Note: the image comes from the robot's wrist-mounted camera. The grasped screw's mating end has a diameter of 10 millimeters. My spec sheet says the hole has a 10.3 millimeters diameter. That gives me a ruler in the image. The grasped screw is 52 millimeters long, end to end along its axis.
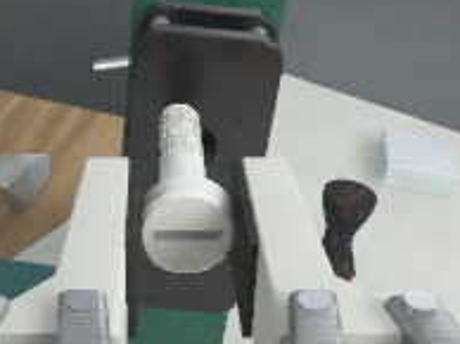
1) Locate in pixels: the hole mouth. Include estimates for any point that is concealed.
(190, 147)

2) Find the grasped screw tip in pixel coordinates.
(179, 121)

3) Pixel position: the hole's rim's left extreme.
(171, 147)

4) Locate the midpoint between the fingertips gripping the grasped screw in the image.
(184, 203)

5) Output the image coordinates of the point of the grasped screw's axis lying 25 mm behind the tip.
(182, 168)

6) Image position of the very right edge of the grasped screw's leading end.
(198, 121)

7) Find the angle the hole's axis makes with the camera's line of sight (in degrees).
29.5 degrees

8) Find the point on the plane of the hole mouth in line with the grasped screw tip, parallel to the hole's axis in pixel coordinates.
(179, 106)

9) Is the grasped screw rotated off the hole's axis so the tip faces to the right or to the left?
Left

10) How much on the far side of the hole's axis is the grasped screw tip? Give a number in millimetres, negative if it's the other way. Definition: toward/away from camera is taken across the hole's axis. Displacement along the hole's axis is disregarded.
-12.0

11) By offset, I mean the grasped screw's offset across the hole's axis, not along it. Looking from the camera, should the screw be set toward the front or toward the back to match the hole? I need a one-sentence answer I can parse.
It should be set toward the back.

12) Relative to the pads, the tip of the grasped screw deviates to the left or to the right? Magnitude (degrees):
0.0 degrees

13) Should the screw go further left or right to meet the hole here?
right
